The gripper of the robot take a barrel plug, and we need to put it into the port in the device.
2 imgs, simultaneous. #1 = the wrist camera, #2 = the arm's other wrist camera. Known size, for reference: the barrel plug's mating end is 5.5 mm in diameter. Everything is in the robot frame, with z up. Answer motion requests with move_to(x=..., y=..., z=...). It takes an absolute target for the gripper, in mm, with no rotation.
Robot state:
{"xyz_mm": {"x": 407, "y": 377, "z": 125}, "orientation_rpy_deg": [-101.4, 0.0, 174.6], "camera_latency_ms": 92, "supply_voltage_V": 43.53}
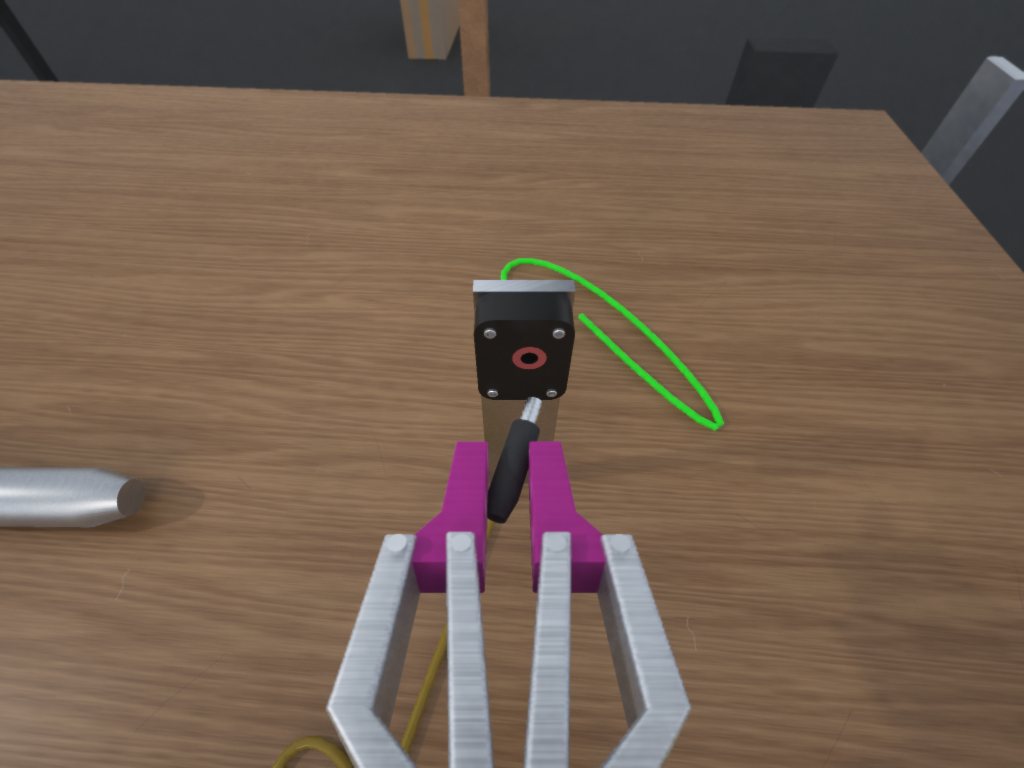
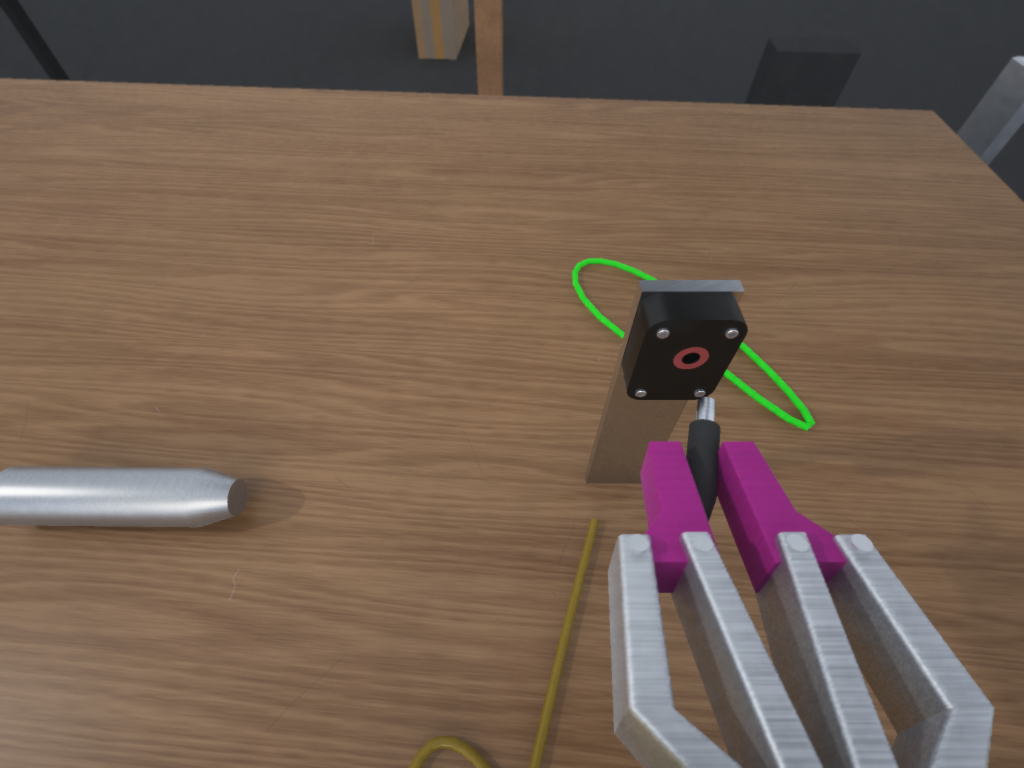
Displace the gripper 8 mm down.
move_to(x=407, y=377, z=117)
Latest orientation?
[-101.4, 0.0, 174.6]
